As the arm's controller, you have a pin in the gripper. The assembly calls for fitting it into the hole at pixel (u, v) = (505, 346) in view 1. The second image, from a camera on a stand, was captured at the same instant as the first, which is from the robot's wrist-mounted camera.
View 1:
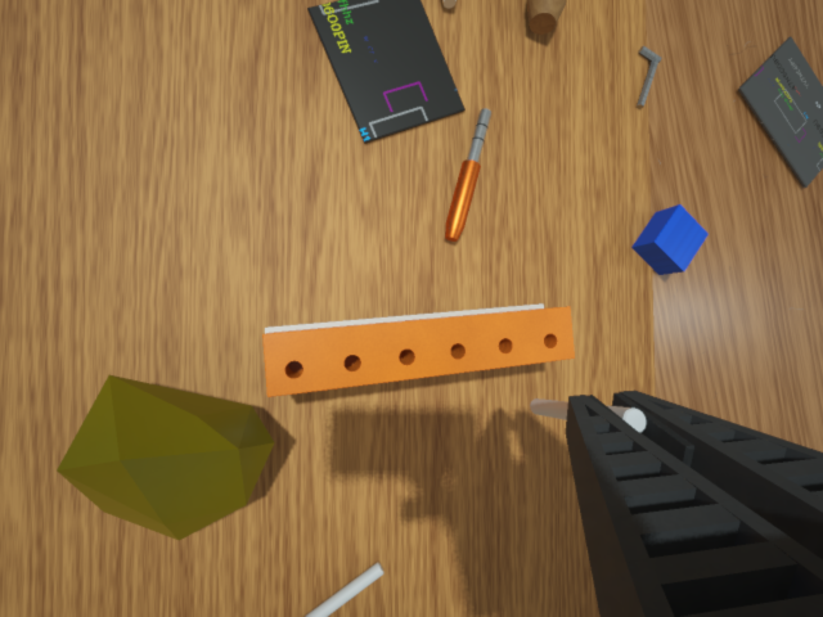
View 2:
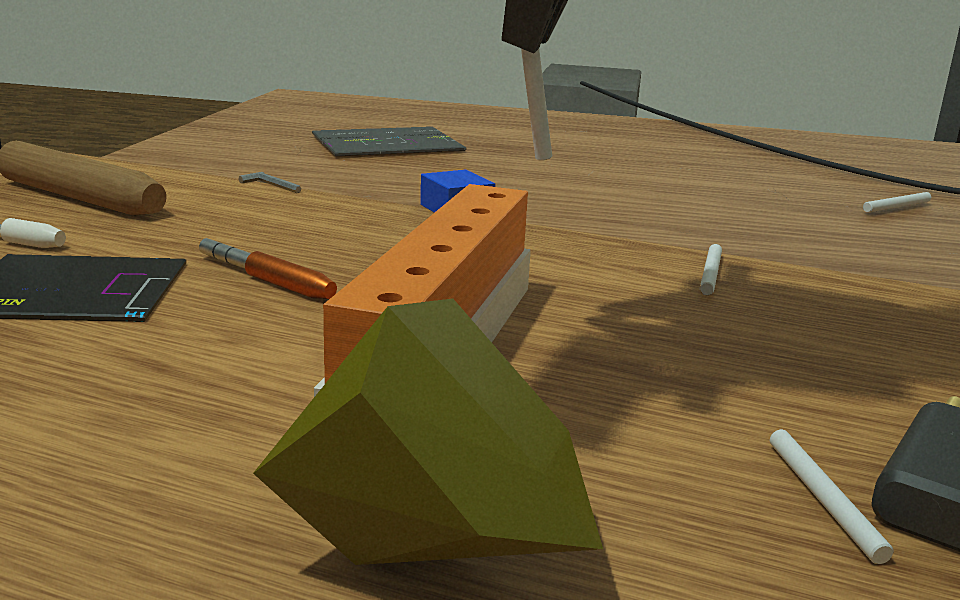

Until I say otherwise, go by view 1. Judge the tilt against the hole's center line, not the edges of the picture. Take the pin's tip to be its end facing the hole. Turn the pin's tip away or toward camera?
toward

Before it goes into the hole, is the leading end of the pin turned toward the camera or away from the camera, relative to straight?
away

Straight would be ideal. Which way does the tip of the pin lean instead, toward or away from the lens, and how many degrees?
Away from the lens, 10°

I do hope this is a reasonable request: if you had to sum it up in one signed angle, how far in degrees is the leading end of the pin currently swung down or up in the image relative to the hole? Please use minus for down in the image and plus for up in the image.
-7°

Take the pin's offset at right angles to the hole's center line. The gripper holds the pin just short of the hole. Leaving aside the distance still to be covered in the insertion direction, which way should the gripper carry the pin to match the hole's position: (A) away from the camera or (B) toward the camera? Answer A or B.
B

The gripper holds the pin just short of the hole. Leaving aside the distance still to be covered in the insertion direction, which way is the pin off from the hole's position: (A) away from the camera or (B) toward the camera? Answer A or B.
A

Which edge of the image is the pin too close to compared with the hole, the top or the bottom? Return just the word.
bottom

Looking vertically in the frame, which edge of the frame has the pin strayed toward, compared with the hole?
The bottom edge
